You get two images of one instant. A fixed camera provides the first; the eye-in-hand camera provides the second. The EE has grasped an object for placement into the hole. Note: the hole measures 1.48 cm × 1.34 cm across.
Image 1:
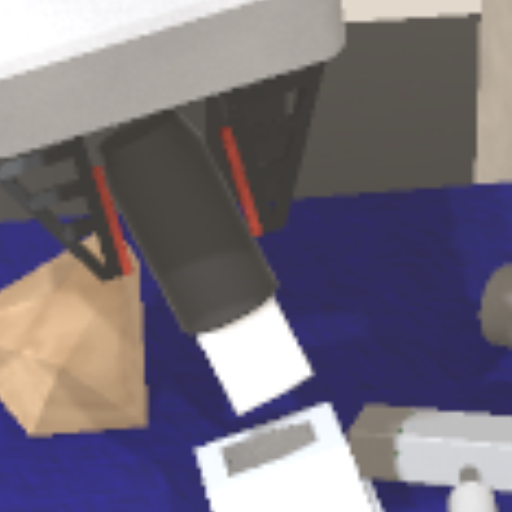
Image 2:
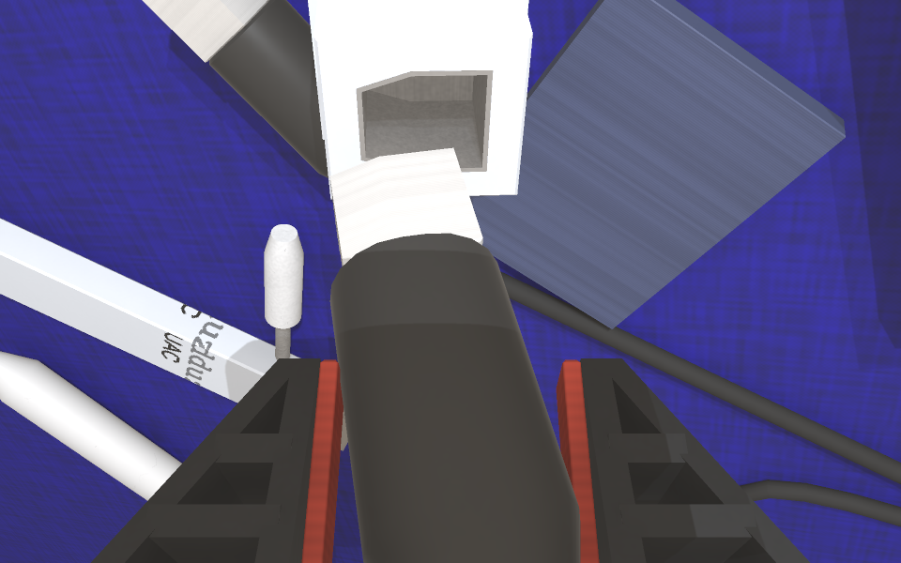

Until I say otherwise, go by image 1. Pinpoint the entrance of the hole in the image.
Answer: (269, 446)
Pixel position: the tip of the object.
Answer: (272, 385)
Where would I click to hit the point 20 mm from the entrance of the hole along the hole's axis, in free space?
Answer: (231, 341)
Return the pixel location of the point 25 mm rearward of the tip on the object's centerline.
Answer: (206, 261)
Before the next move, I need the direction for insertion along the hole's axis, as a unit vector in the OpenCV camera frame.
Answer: [0.36, 0.89, 0.27]
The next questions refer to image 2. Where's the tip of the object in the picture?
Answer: (393, 197)
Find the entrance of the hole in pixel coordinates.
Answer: (424, 124)
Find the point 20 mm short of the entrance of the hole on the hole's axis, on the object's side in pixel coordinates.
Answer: (431, 232)
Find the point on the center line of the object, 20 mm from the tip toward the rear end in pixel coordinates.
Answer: (422, 322)
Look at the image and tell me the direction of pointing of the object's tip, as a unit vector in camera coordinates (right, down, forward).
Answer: [-0.19, -0.70, 0.68]
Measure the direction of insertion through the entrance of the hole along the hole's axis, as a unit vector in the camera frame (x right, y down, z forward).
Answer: [-0.06, -0.70, 0.71]
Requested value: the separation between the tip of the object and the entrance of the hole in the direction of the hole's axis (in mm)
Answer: 8.6
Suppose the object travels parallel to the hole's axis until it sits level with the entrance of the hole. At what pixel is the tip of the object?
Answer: (392, 154)
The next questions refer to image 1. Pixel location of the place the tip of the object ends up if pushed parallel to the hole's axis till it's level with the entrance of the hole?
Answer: (288, 430)
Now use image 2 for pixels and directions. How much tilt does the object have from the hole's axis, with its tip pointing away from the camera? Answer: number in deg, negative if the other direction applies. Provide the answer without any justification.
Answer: -1.1
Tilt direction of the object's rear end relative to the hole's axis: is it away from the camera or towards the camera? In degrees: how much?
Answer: 1.1° away
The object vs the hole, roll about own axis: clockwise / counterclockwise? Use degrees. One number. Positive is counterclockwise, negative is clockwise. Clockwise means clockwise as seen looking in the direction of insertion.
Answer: +1.1
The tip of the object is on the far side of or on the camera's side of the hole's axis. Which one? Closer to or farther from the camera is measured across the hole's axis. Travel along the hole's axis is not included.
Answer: far side
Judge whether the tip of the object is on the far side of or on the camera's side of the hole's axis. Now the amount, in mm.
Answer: 4.3 mm to the far side
